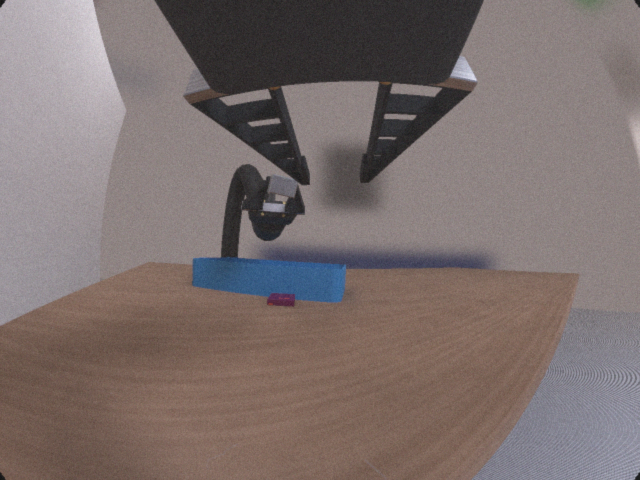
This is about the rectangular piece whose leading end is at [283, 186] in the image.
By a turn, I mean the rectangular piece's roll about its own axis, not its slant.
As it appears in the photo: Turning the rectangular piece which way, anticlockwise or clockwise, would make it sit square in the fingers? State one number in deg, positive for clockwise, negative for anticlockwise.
-8.4

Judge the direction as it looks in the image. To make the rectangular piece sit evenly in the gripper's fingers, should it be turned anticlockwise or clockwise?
anticlockwise

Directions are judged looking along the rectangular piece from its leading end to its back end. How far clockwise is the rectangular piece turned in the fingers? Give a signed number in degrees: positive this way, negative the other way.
8.4
